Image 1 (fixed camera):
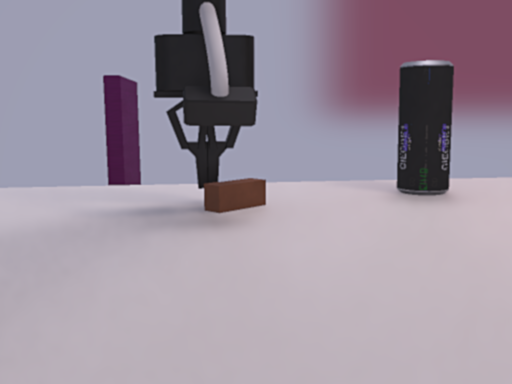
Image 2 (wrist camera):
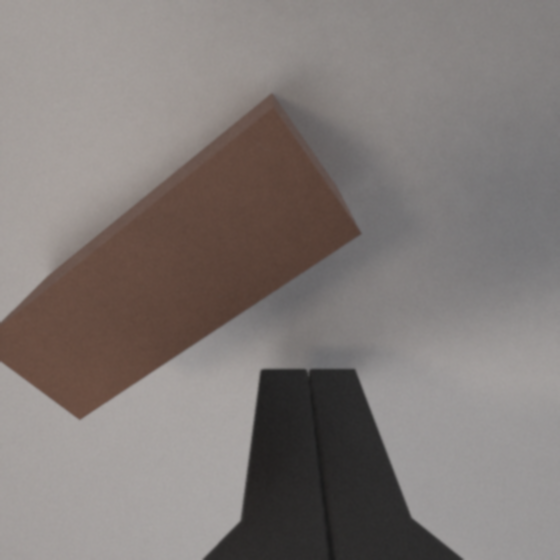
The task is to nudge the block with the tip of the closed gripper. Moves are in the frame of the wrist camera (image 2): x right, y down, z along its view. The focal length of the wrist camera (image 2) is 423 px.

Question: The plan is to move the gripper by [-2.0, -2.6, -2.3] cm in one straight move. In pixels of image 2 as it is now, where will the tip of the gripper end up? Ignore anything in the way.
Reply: [179, 273]

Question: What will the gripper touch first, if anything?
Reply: The block
